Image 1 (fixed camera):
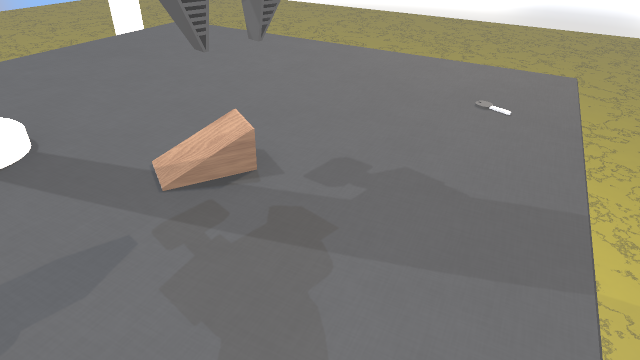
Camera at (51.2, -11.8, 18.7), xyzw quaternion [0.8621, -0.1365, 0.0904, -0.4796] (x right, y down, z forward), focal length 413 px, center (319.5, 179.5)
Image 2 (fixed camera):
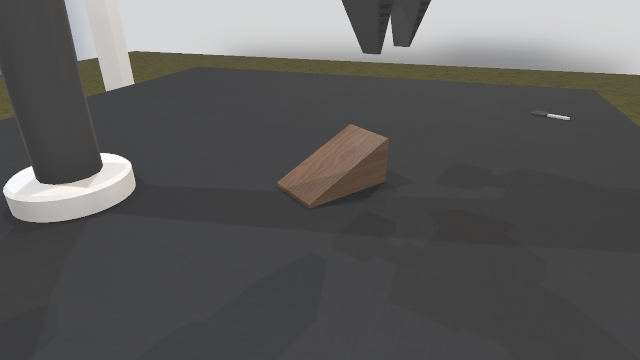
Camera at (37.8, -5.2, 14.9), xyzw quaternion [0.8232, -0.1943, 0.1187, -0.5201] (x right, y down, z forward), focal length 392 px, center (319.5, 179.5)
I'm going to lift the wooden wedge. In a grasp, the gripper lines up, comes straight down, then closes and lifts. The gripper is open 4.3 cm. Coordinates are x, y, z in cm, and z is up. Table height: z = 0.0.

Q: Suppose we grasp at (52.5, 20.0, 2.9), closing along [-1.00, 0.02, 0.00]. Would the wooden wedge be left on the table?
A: Yes
